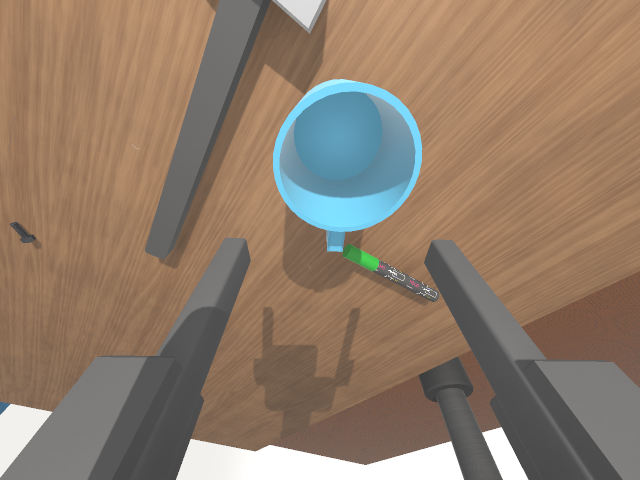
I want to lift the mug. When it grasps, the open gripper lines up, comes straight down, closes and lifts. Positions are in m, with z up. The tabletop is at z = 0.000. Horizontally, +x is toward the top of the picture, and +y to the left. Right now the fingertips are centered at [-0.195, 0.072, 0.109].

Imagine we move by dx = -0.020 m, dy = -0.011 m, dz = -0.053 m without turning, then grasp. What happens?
It's held firmly, and lifts cleanly.

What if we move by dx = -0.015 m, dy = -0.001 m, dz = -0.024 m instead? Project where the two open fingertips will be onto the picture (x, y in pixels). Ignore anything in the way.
[263, 244] and [408, 245]

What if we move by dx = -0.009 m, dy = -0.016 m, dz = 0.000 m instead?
[280, 260] and [450, 262]

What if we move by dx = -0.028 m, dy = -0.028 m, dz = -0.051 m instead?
[306, 237] and [428, 238]
